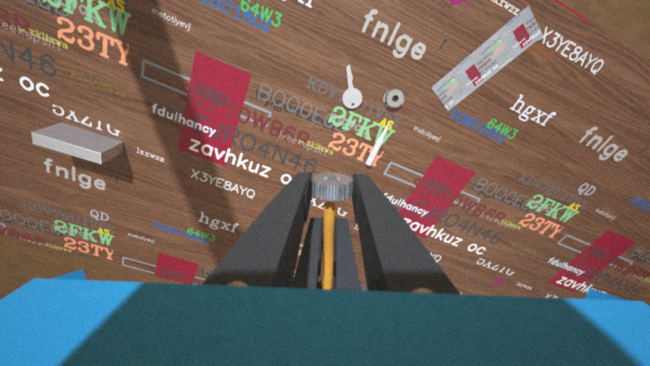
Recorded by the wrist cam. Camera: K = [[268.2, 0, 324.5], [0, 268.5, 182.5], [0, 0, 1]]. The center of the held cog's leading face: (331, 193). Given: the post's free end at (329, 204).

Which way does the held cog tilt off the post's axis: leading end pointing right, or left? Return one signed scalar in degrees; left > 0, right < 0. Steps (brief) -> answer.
Leading end at (331, 193)
10 mm back along its center line: (332, 176)
If it were straight, that would be at (332, 176)
The difference has a component of 0.0 px right
At about 1.74 px/mm, that's 0.0 / 1.74 = 0.0 mm
Its tail end leans asin(0.0 / 10) = 0° that way
Answer: 0
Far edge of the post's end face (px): (329, 201)
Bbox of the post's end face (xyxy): [323, 201, 335, 206]
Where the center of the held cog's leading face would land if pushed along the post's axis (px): (331, 205)
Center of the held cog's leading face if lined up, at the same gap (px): (329, 192)
